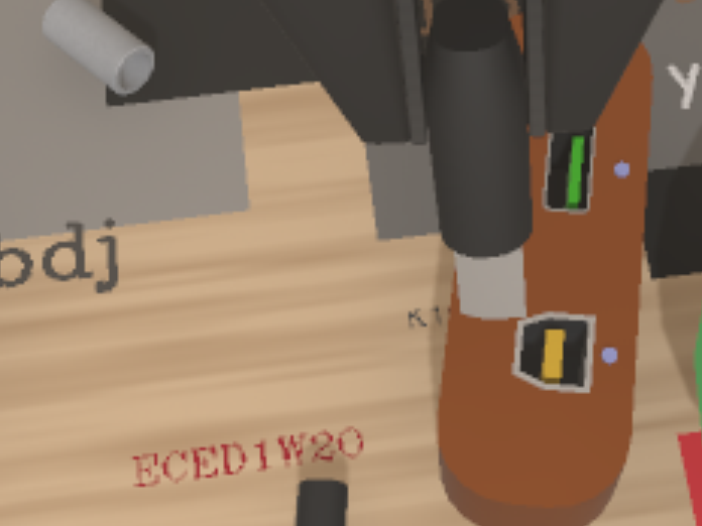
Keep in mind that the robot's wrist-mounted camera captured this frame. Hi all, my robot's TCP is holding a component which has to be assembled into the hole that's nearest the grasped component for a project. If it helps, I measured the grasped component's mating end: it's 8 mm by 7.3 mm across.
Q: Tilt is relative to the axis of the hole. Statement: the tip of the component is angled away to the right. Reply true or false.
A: true
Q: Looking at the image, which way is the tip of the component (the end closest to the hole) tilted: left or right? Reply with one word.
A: right
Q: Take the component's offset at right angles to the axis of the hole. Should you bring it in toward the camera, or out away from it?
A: In toward the camera
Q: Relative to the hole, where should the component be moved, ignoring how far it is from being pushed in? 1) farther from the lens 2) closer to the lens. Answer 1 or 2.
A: 2
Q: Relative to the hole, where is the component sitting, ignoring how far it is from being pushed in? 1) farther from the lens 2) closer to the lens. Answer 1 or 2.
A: 1
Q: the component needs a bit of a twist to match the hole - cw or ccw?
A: cw
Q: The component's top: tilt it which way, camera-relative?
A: Toward the camera.
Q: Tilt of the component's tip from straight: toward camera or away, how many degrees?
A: Toward, 19°
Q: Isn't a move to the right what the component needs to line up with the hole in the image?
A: Yes
